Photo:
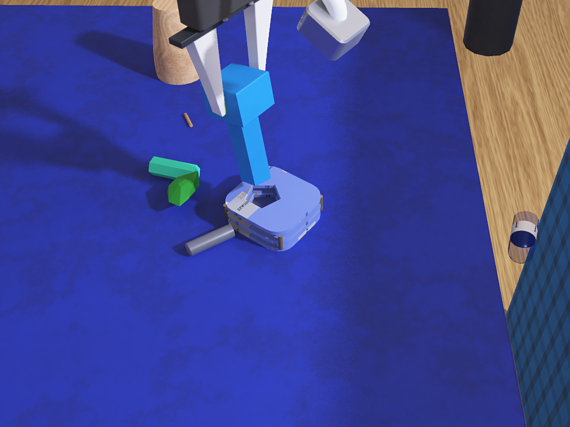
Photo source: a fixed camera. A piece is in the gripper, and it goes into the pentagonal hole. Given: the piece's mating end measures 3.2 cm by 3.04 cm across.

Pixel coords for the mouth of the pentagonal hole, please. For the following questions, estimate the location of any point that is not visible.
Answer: (262,194)
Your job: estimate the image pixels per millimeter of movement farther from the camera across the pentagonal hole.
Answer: 0.6
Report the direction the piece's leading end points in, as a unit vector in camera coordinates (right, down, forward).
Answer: [0.15, 0.75, 0.64]
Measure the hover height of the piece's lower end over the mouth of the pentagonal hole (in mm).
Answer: 22 mm
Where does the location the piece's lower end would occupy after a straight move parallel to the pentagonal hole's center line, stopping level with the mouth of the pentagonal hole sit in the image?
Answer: (258,192)
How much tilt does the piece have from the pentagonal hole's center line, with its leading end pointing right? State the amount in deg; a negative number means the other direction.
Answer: 6
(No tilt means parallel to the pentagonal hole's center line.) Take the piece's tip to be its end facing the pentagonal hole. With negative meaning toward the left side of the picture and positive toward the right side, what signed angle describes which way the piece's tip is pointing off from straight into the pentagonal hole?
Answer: +6°
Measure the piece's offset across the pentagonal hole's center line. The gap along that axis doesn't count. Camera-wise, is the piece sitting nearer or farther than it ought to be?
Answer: farther
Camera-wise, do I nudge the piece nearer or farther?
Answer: nearer
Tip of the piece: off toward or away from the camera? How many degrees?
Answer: Toward, 6°
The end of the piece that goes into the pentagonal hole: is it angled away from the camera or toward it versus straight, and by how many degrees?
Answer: Toward the camera, 6°
